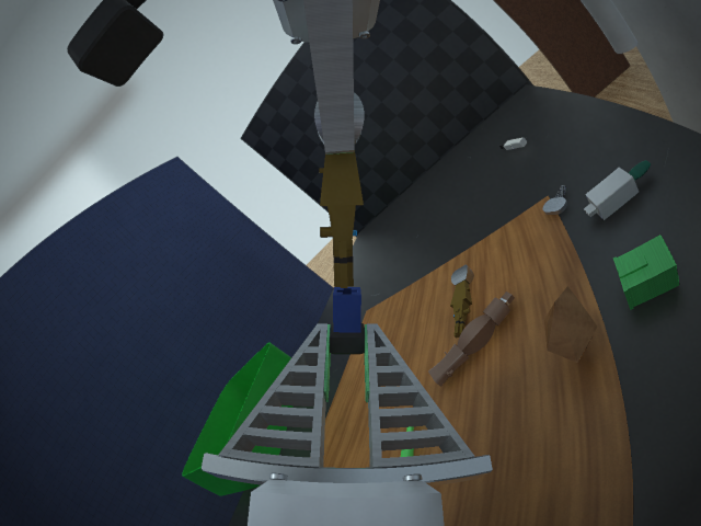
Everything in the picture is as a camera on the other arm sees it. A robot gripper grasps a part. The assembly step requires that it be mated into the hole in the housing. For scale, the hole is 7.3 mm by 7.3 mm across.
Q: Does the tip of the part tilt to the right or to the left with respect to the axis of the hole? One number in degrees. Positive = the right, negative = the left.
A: 1

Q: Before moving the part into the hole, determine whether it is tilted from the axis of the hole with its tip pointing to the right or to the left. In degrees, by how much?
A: 1° right

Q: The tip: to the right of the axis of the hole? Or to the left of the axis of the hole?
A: Left

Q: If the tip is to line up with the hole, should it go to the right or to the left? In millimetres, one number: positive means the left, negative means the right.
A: -1.1

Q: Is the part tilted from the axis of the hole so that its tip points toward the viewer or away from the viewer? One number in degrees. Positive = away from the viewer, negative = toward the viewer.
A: -2

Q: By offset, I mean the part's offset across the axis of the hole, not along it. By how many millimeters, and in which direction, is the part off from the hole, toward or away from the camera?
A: 2.4 mm toward the camera

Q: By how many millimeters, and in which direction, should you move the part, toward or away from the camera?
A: 2.4 mm away from the camera
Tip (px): [344, 286]
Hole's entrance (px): [347, 291]
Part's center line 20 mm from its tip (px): [342, 230]
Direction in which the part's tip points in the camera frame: [0.03, 0.99, 0.16]
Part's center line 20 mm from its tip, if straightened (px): [343, 230]
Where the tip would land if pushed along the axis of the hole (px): [344, 292]
